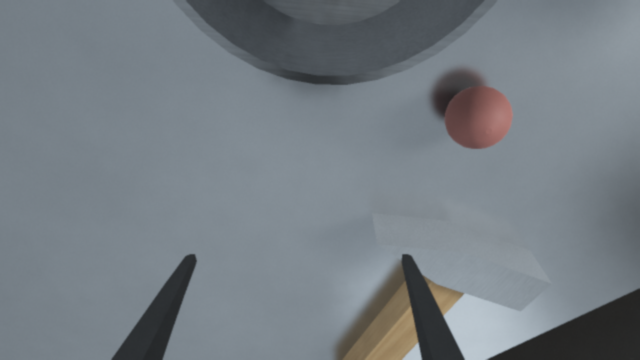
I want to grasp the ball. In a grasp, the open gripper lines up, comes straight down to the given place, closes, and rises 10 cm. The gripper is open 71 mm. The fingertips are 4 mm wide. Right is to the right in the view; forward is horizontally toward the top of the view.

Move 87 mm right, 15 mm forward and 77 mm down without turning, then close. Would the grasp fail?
Yes

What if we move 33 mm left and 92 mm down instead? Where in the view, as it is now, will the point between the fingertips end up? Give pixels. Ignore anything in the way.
(248, 138)

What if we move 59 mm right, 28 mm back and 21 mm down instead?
(439, 271)
